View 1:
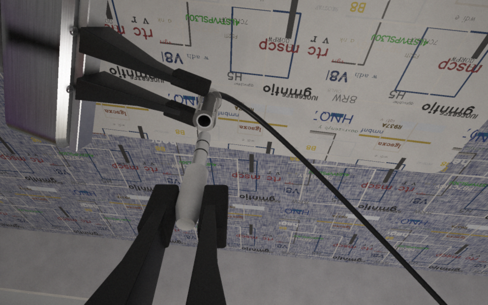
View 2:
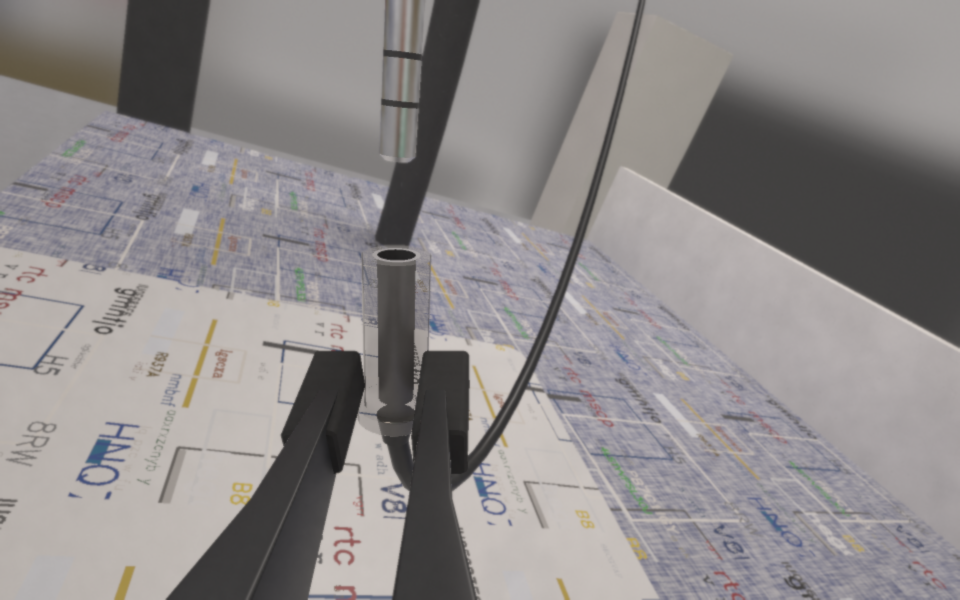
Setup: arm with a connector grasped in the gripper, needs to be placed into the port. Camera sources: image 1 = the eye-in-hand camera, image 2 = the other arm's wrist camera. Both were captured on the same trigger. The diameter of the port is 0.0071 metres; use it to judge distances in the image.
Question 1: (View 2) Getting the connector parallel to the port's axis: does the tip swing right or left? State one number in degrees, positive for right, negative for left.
3

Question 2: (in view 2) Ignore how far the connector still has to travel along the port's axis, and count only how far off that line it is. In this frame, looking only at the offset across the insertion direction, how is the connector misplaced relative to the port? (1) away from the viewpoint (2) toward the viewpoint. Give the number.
1

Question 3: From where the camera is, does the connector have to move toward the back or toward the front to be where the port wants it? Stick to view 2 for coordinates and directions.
front
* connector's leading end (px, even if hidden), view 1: [204, 135]
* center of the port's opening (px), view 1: [204, 121]
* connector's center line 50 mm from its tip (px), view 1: [189, 206]
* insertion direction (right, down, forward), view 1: [-0.01, -0.51, 0.86]
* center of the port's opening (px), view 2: [396, 255]
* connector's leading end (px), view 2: [397, 160]
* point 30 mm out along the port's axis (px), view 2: [397, 79]
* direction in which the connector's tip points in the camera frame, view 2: [-0.11, 0.93, 0.36]
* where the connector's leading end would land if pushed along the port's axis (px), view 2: [396, 251]
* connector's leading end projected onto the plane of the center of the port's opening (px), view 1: [207, 121]

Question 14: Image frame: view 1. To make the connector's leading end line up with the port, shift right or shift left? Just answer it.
left

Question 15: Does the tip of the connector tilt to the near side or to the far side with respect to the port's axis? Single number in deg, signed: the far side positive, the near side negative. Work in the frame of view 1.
-3

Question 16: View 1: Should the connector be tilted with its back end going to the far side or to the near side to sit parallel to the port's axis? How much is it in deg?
near side, 3 degrees
